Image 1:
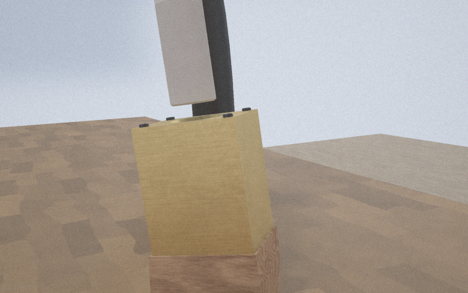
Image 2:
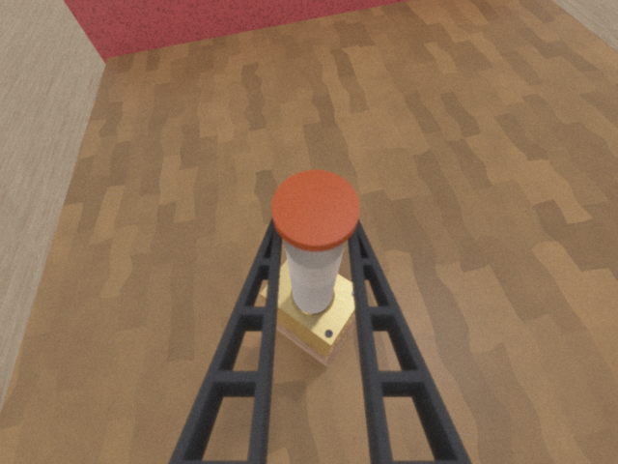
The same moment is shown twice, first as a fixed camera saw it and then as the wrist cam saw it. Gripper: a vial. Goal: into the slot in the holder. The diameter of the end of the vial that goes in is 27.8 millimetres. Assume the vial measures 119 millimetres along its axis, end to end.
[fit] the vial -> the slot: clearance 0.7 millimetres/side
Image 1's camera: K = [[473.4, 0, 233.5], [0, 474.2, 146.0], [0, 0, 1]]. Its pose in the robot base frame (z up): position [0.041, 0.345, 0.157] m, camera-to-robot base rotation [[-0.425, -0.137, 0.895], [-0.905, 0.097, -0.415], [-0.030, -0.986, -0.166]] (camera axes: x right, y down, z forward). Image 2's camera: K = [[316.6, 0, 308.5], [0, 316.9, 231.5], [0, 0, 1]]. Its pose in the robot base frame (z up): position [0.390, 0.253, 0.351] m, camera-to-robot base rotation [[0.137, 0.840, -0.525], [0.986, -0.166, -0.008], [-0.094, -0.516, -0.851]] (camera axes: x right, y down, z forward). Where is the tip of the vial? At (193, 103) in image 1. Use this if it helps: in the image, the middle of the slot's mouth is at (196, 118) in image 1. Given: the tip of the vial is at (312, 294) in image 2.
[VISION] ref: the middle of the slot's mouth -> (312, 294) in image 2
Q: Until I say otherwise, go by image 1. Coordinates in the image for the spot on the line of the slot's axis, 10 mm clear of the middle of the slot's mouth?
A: (194, 101)
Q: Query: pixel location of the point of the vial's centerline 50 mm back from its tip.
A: (180, 18)
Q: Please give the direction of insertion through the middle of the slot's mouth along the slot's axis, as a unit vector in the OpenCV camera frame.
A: [0.14, 0.98, 0.13]
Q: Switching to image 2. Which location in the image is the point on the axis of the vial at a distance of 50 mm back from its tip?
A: (313, 269)
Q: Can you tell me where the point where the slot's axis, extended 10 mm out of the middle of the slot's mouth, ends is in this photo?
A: (312, 290)
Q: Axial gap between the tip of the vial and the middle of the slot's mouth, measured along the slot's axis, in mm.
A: 9.1 mm
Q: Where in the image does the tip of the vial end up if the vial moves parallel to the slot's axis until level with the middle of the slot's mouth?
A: (312, 297)
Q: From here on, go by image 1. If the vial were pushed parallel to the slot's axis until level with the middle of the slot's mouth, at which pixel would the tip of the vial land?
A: (195, 118)
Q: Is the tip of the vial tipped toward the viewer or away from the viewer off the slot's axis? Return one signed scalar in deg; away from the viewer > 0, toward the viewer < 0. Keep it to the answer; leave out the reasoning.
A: 0
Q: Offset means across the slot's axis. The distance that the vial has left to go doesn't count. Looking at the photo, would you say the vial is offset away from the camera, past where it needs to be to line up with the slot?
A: Yes
